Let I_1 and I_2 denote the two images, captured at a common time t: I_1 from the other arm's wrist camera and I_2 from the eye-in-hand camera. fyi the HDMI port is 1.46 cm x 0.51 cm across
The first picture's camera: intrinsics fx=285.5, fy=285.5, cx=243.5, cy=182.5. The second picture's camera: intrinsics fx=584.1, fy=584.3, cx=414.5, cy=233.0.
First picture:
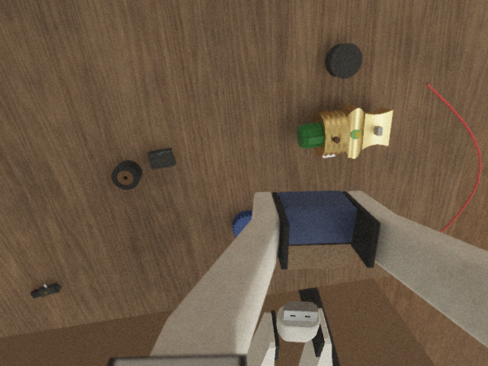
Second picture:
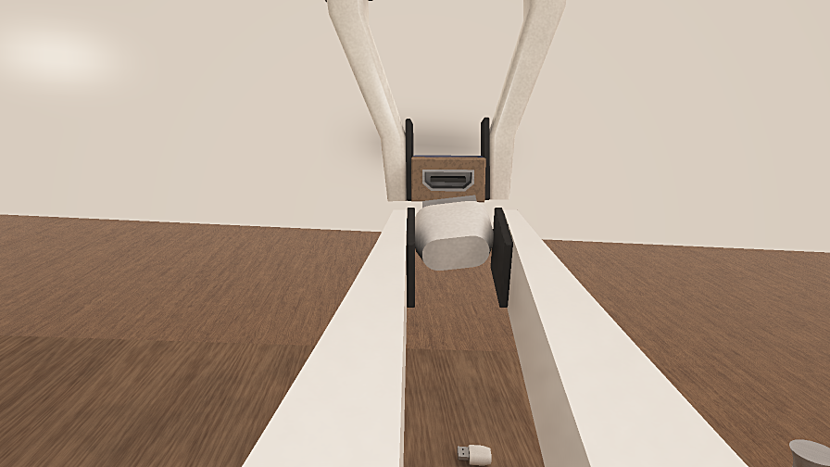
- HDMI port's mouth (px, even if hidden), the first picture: (309, 257)
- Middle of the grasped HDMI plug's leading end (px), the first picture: (300, 306)
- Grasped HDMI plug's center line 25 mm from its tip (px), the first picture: (295, 331)
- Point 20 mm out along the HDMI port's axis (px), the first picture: (304, 298)
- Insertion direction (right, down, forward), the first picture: [0.00, -0.92, -0.39]
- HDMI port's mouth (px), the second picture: (448, 180)
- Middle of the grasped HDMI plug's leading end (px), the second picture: (449, 205)
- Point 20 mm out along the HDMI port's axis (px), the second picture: (448, 186)
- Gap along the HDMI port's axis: 28.5 mm
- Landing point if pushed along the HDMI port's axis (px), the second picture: (448, 194)
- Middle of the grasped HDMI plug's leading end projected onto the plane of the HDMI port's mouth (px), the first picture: (306, 249)
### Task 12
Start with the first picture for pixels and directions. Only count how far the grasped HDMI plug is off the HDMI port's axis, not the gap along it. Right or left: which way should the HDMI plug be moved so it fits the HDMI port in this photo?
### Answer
right
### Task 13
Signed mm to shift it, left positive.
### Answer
-1.2 mm
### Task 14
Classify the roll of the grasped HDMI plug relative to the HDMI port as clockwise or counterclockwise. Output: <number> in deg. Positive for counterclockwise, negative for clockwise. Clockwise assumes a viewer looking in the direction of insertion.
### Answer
7
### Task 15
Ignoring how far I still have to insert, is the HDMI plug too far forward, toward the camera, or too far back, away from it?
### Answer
It's too far back.
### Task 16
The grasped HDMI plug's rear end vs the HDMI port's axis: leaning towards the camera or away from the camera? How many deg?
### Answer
Away, 17 degrees
